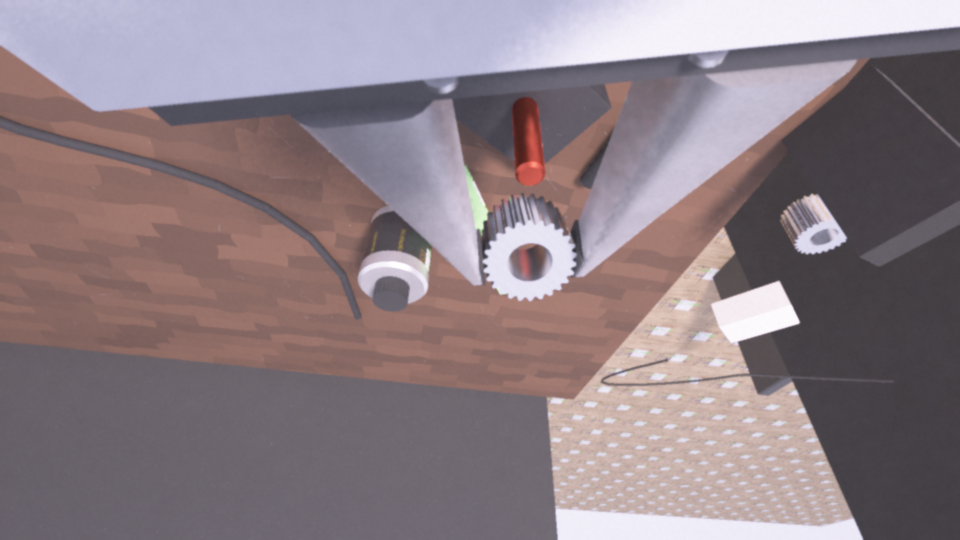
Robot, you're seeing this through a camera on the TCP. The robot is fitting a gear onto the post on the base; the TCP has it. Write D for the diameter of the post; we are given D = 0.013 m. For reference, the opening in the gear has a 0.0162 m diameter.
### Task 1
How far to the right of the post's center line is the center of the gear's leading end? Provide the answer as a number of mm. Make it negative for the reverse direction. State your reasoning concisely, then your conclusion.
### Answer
Leading end at (523, 232), post at (530, 176)
Gap along the axis ≈ 27.6 mm
Pushed straight on, it lands at (520, 186)
Its miss has a component of 10.7 px to the left
Scale that way ≈ 2.32 px/mm
Offset = 10.7 / 2.32 = 4.6 mm
=> -4.6

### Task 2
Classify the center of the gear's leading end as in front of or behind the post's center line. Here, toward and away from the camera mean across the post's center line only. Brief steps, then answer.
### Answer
Leading end at (523, 232), post at (530, 176)
Gap along the axis ≈ 27.6 mm
Pushed straight on, it lands at (520, 186)
Its miss has a component of 9.5 px away from the viewer
Scale that way ≈ 1.8 px/mm
Offset = 9.5 / 1.8 = 5.3 mm
=> behind

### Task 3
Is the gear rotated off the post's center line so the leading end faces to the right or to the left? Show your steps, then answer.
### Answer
Leading end at (523, 232)
20 mm back along its center line: (528, 257)
If it were straight, that would be at (525, 270)
The difference has a component of 4.6 px to the right
At about 2.73 px/mm, that's 4.6 / 2.73 = 1.7 mm
Its back end leans asin(1.7 / 20) = 5° that way, so its leading end points to the left
=> left

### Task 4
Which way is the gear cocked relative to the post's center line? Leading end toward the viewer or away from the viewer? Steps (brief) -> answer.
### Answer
Leading end at (523, 232)
20 mm back along its center line: (528, 257)
If it were straight, that would be at (525, 270)
The difference has a component of 10.7 px toward the viewer
At about 1.74 px/mm, that's 10.7 / 1.74 = 6.1 mm
Its back end leans asin(6.1 / 20) = 18° that way, so its leading end points away from the viewer
=> away
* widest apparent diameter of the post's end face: 24 px
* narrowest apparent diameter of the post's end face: 19 px
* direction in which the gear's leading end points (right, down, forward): [-0.03, -0.53, 0.84]
